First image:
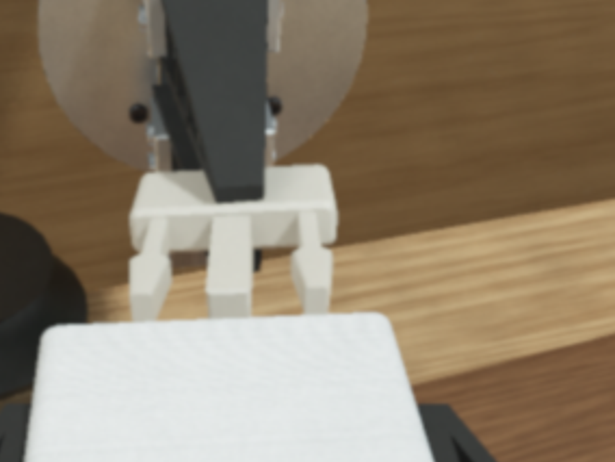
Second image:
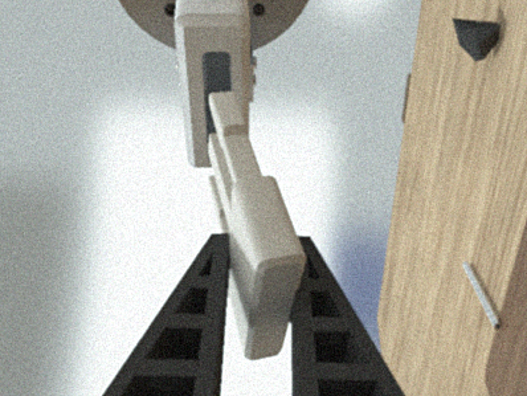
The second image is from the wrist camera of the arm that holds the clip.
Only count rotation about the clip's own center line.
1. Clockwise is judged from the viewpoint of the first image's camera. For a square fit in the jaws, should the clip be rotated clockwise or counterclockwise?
Clockwise
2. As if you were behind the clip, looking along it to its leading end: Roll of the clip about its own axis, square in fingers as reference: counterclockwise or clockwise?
Clockwise
